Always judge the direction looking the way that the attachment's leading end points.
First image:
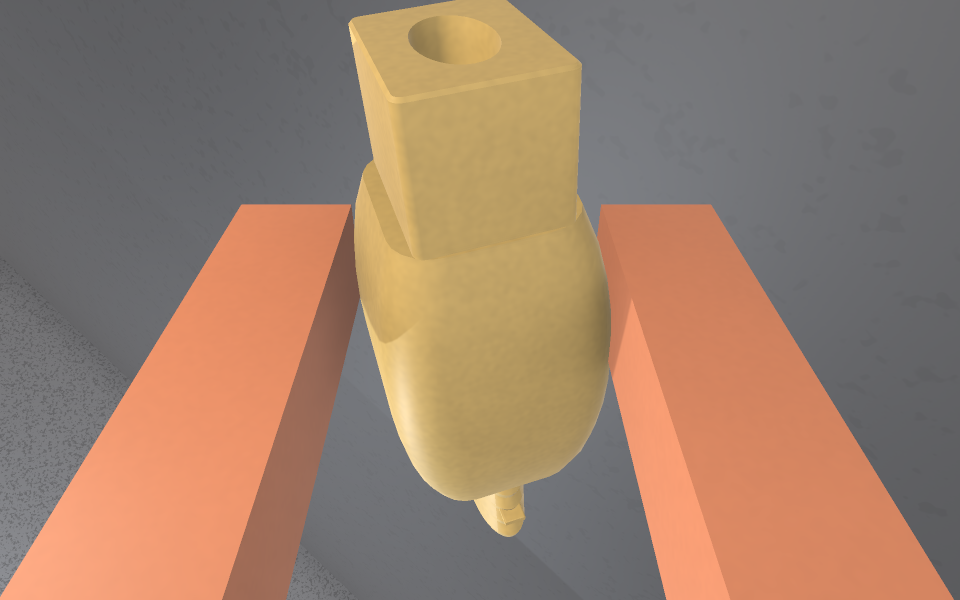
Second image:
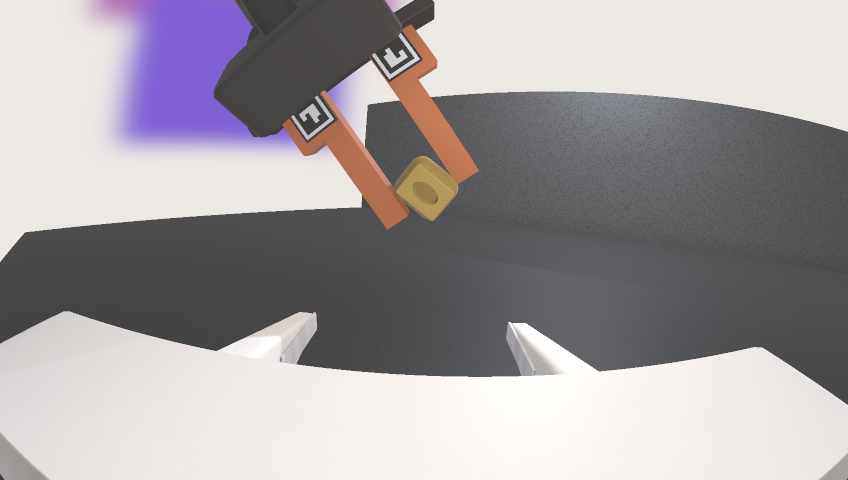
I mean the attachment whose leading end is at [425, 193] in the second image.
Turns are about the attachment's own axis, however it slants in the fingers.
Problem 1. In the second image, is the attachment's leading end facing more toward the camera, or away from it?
toward
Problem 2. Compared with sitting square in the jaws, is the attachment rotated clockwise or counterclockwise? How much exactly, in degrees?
clockwise, 17 degrees
